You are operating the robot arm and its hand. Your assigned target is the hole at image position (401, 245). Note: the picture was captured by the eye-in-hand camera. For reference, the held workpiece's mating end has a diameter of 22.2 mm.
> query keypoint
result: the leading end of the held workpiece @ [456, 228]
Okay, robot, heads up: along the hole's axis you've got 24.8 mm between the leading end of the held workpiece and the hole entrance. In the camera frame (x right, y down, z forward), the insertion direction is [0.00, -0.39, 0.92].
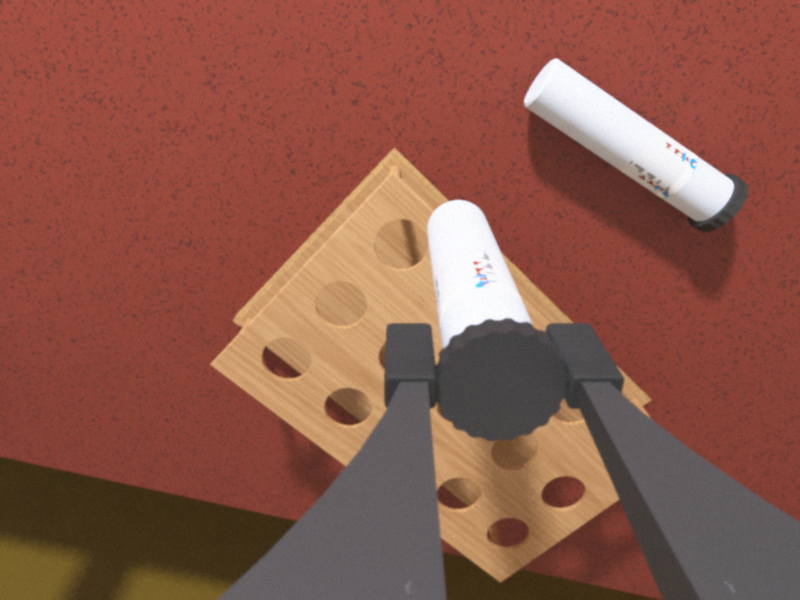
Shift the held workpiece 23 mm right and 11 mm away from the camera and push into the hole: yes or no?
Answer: No. That move goes the wrong way. Tilt the held workpiece's tail end 3° toward the camera, pivoting on its leading end. Move the held workpiece 23 mm left and 11 mm away from the camera. Then push it straight in.
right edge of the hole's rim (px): [427, 241]
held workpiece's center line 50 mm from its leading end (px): [472, 284]
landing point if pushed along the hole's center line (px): [451, 212]
